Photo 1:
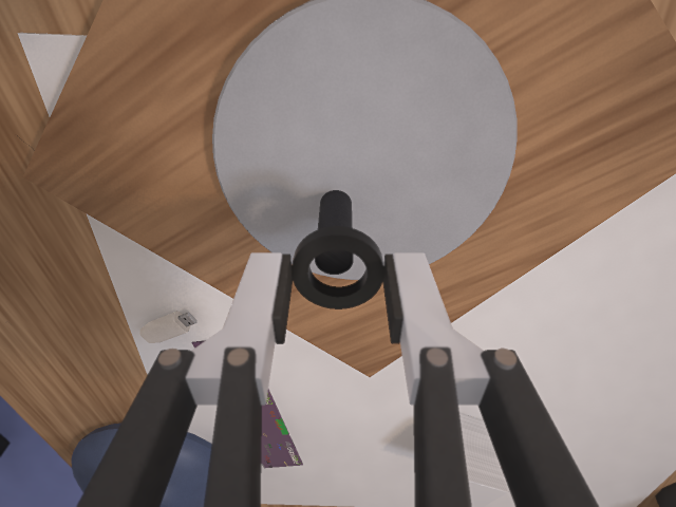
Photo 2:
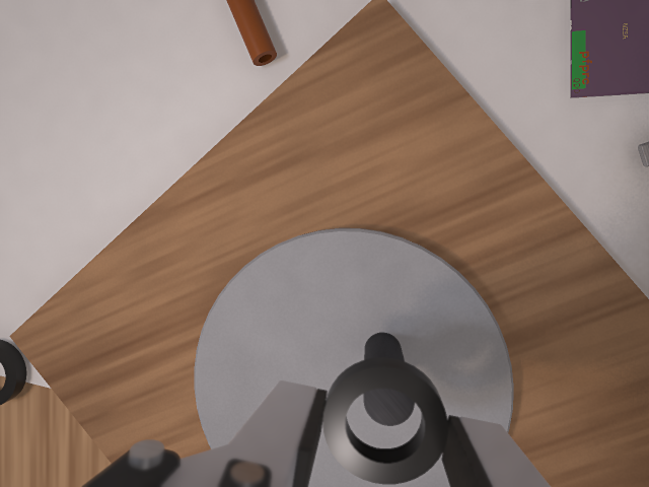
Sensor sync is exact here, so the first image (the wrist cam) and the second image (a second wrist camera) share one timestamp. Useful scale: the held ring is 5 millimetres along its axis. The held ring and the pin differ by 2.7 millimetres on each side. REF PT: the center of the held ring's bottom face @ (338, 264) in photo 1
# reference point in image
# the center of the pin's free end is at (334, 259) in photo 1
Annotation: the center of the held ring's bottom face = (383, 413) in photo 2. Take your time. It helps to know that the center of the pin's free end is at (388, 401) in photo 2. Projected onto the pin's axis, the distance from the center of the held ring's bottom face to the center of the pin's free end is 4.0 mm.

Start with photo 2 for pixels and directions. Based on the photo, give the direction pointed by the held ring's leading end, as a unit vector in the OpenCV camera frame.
[0.10, -0.09, 0.99]
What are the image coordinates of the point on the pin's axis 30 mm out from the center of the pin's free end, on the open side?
(398, 483)
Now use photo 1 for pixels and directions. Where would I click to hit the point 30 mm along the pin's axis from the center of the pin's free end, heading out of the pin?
(331, 328)
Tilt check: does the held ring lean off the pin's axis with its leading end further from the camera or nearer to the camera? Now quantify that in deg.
3 deg further
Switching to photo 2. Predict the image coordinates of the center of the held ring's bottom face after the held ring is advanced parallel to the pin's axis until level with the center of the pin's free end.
(382, 405)
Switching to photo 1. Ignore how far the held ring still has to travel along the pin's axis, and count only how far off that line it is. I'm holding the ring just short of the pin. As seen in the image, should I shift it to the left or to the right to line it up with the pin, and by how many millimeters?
To the left, 1.3 mm
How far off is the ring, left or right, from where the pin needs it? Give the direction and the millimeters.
1.3 mm right
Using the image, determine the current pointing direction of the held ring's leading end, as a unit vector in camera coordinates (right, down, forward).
[0.03, -0.54, 0.84]
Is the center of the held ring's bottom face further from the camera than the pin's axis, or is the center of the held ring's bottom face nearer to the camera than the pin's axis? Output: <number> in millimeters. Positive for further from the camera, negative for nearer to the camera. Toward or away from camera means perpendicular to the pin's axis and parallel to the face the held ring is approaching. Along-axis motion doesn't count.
-1.4
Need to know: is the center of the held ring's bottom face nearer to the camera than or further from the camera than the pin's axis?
Nearer
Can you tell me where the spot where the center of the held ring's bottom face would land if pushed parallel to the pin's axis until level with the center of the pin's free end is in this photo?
(338, 256)
